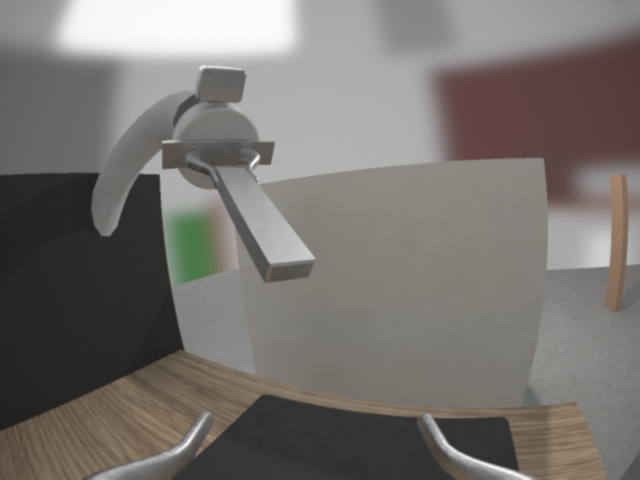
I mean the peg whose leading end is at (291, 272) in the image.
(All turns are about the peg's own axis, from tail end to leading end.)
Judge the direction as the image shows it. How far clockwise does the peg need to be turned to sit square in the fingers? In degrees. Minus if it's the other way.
-5
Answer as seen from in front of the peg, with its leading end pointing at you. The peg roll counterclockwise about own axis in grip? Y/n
No
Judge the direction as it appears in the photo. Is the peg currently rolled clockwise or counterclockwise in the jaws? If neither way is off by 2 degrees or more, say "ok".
Clockwise
